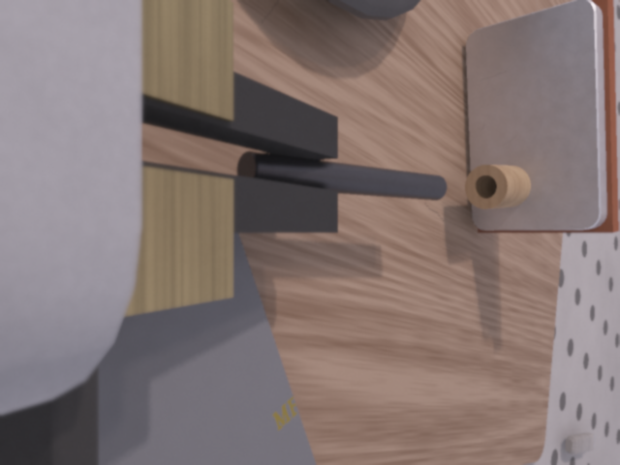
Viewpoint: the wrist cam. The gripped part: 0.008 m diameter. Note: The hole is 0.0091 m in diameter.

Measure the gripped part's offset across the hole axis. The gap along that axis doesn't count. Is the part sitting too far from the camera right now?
No
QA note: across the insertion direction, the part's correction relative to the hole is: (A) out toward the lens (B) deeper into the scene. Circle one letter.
B
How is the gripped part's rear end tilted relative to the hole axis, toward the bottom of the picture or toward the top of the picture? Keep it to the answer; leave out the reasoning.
Up
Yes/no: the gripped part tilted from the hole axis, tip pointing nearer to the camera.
Yes
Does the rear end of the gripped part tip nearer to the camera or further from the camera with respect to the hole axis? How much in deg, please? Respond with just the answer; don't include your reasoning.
Further, 3.7°
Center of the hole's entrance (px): (485, 186)
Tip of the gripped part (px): (436, 187)
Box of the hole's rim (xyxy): [474, 175, 496, 198]
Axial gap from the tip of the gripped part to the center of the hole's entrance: 44.9 mm
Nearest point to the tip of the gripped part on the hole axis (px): (422, 188)
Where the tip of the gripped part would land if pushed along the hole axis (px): (499, 186)
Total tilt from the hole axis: 5.4°
